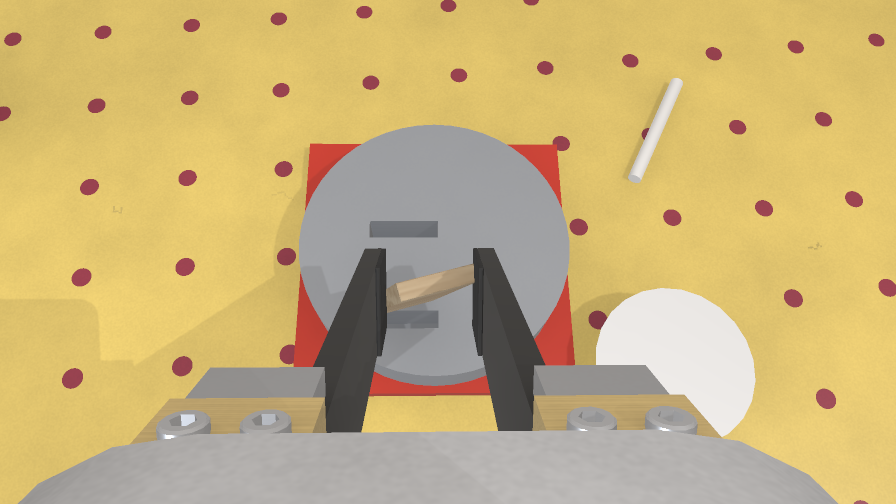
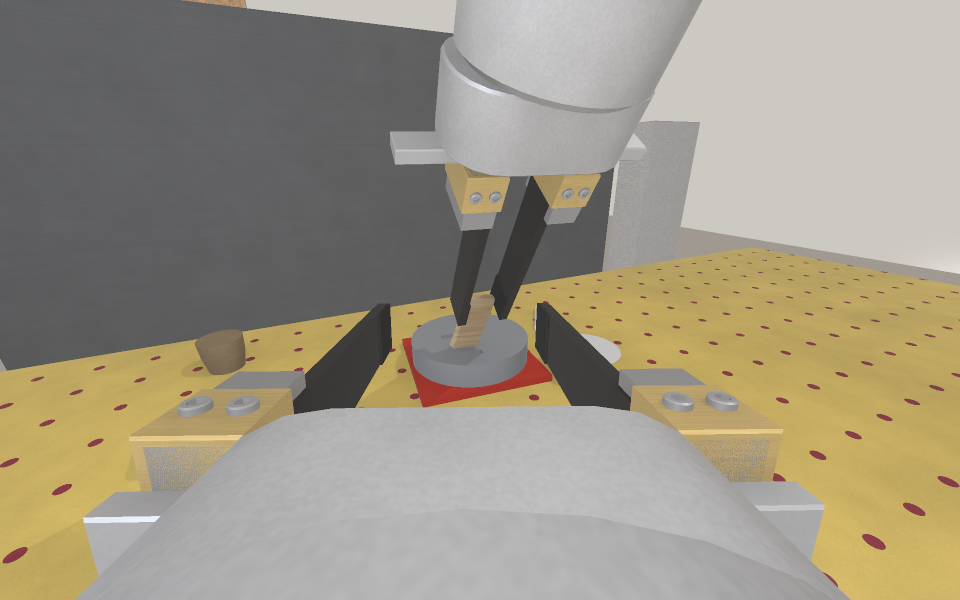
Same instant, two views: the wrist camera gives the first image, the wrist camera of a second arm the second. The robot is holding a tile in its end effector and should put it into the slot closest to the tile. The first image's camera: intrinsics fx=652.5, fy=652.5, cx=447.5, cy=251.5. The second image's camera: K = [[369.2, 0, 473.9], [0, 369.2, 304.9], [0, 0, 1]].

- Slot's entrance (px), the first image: (402, 319)
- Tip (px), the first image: (399, 301)
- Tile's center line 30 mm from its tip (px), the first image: (428, 287)
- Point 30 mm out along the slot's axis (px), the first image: (397, 288)
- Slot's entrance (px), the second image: (467, 353)
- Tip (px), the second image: (463, 345)
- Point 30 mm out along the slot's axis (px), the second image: (465, 312)
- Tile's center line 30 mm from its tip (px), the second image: (477, 307)
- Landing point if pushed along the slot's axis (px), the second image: (463, 350)
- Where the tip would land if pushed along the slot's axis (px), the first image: (399, 305)

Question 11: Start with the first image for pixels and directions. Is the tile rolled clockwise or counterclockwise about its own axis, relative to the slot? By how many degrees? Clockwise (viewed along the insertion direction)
Counterclockwise, 18 degrees

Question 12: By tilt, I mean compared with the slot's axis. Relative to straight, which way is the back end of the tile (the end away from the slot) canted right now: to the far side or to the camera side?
Camera side

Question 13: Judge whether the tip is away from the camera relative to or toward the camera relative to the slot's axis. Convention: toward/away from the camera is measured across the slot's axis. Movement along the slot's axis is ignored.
Away

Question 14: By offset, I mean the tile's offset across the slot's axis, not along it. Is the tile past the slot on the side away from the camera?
Yes

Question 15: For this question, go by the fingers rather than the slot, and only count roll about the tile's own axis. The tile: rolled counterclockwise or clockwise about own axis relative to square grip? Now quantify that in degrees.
Counterclockwise, 16 degrees

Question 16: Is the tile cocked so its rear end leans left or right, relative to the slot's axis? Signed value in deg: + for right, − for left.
15

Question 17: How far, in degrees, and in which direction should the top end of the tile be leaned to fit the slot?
15° to the left
